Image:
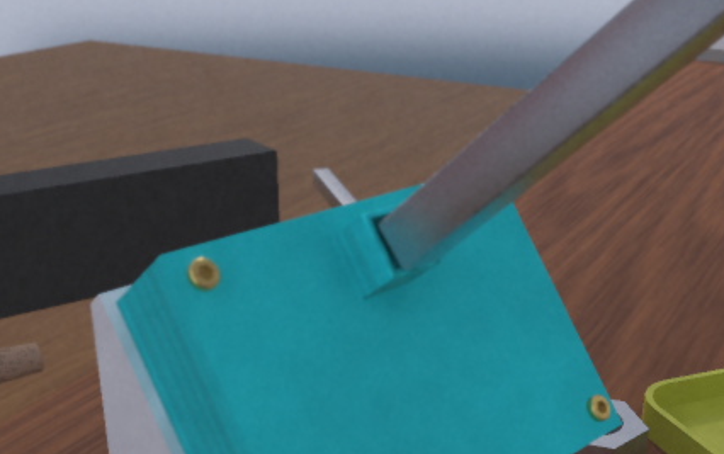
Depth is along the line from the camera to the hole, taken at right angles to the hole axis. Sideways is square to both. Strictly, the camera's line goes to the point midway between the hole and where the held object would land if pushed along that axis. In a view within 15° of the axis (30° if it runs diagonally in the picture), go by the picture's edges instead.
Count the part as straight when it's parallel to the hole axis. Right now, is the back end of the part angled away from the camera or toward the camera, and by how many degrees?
Away from the camera, 8 degrees
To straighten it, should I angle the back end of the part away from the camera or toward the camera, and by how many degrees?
Toward the camera, 8 degrees
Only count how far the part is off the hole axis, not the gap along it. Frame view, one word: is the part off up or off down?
down
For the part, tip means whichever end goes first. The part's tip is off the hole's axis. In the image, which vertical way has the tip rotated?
Down
